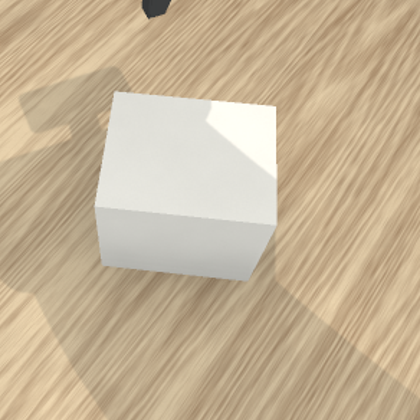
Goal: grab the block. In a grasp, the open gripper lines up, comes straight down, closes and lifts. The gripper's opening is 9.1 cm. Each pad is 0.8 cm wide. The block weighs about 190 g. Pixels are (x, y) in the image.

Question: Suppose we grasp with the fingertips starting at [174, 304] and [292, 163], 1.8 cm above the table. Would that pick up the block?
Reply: No.
